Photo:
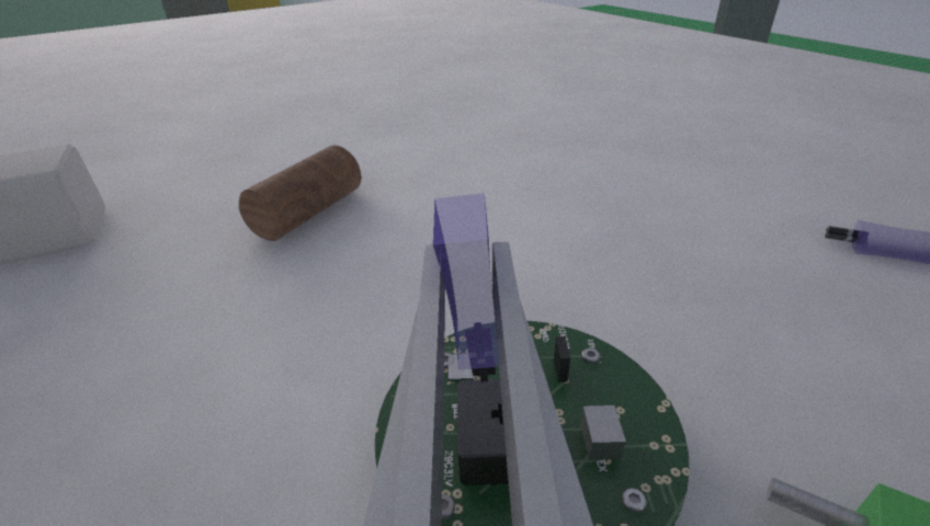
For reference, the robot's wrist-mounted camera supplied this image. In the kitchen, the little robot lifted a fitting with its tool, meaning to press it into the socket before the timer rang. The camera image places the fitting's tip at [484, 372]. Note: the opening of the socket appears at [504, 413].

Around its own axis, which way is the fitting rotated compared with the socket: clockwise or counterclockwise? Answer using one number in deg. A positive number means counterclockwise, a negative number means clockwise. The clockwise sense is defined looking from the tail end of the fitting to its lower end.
0
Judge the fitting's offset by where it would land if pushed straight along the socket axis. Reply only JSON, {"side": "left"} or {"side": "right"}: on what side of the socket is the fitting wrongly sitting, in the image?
{"side": "left"}
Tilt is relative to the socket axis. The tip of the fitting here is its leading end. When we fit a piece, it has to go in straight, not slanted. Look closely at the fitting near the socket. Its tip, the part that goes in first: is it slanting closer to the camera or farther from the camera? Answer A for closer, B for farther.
B
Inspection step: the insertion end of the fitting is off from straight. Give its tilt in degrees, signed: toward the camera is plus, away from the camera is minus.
-6°
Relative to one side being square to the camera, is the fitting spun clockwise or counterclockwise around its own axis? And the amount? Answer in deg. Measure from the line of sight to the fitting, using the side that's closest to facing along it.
Clockwise, 4°
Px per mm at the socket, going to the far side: 4.0
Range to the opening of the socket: 10.9 cm
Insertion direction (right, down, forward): [0.03, 0.81, 0.58]
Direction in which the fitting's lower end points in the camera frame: [0.12, 0.75, 0.66]
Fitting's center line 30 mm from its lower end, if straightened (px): [482, 245]
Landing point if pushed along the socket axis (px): [484, 412]
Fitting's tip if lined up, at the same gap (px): [504, 374]
